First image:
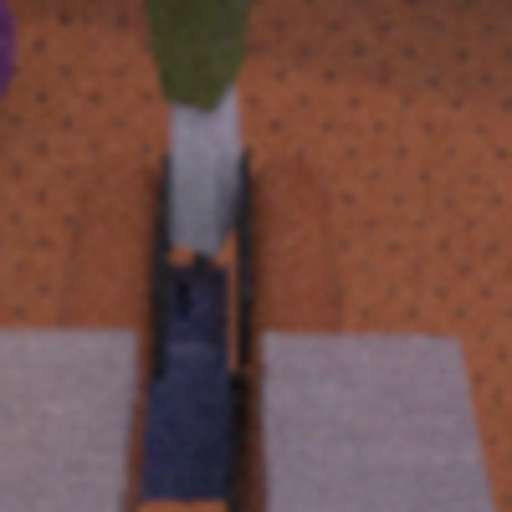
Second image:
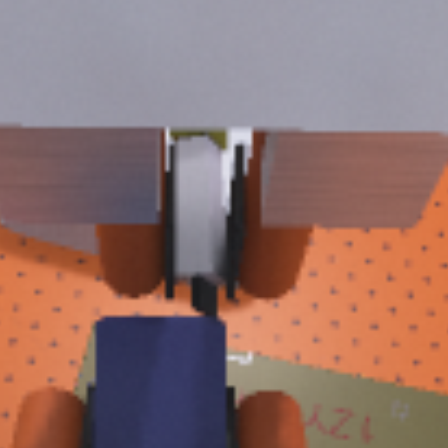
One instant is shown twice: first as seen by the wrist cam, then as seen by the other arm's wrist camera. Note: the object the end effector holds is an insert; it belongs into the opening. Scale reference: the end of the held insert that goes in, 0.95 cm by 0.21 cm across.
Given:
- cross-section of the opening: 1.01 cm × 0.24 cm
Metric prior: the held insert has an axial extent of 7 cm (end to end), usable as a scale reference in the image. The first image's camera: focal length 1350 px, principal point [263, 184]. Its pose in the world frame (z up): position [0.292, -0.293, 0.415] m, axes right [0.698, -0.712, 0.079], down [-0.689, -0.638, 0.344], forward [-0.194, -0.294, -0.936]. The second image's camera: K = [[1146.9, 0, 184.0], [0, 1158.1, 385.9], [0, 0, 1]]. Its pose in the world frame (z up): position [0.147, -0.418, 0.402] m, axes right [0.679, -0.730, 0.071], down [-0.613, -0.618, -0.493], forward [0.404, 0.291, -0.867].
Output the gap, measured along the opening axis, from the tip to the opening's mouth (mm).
5 mm
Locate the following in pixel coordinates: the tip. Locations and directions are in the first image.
[208, 255]
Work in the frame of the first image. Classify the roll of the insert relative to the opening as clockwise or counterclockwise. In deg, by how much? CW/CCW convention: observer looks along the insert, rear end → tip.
Hard to tell from this view: probably between 29° clockwise and 1° clockwise. A closer look or another angle would help.
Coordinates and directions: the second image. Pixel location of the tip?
[203, 312]
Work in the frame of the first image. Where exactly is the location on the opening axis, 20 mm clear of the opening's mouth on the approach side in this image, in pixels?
[181, 190]
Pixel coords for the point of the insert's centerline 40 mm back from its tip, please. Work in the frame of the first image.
[201, 29]
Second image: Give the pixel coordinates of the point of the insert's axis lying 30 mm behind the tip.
[199, 150]
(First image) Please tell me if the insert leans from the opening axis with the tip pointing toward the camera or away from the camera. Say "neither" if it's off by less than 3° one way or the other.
Away
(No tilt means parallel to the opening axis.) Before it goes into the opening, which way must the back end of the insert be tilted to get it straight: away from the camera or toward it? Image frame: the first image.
The back end must be tilted 5° away from the camera.
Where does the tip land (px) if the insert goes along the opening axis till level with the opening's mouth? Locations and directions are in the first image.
[208, 281]
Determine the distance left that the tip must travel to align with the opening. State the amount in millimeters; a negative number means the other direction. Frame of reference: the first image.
4
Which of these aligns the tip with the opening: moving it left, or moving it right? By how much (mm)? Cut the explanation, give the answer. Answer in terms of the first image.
Left, 4 mm
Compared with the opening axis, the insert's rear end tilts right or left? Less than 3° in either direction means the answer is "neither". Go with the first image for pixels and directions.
neither
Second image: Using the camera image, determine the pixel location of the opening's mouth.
[181, 332]
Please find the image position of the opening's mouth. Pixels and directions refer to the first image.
[181, 299]
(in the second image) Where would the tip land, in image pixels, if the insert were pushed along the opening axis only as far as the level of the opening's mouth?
[203, 340]
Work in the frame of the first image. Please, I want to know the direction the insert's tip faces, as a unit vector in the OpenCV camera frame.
[0.00, 0.76, 0.65]
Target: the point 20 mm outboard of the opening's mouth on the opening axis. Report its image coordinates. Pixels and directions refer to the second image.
[182, 224]
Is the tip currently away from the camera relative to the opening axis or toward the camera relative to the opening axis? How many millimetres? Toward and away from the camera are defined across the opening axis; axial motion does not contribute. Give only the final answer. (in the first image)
Away, 4 mm
